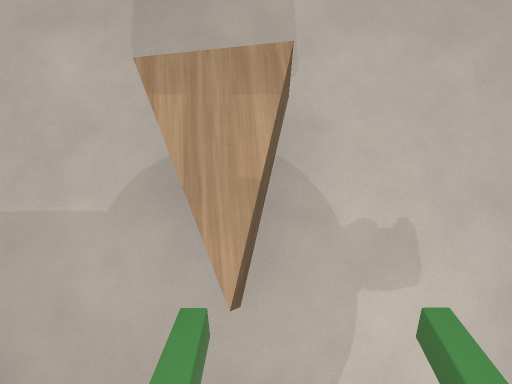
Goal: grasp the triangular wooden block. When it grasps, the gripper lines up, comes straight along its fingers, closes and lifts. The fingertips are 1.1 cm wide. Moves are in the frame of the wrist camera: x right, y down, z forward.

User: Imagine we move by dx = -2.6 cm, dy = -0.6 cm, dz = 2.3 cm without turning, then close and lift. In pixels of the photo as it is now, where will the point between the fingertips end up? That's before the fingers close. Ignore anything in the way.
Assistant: [225, 280]

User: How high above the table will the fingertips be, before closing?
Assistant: 2.2 cm

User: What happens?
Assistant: It's held firmly, and lifts cleanly.

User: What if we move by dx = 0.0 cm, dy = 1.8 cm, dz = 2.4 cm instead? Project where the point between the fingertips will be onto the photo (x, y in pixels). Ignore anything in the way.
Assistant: [301, 348]

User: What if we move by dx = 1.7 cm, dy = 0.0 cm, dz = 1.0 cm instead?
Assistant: [361, 310]

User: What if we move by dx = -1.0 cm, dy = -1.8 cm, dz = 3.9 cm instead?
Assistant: [270, 238]

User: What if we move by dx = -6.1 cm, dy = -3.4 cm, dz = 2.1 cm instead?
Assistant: [123, 201]
